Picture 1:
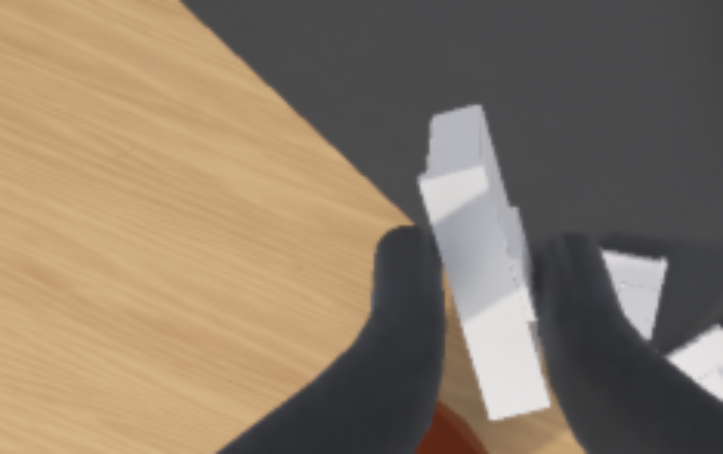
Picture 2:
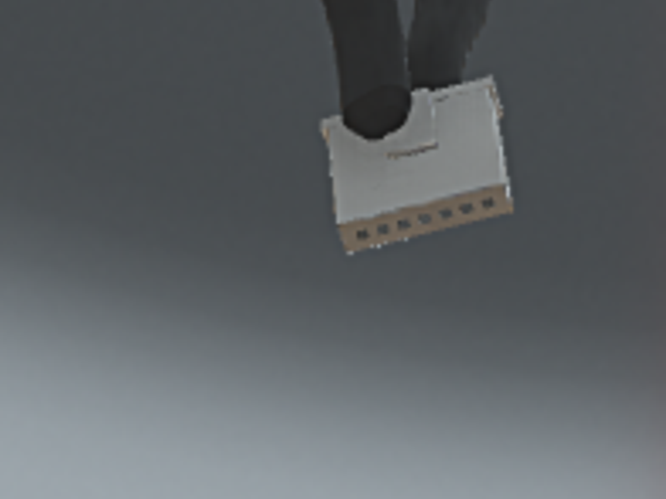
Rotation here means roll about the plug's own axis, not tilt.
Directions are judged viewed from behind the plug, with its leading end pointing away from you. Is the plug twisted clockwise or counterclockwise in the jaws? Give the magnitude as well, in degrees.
19° counterclockwise
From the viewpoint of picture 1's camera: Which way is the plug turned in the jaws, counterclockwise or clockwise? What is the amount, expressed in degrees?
19° counterclockwise
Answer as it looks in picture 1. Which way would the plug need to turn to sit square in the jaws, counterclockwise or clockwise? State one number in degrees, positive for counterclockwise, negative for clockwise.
-19
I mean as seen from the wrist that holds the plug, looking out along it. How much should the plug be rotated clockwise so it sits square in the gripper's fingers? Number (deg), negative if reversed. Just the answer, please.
+19
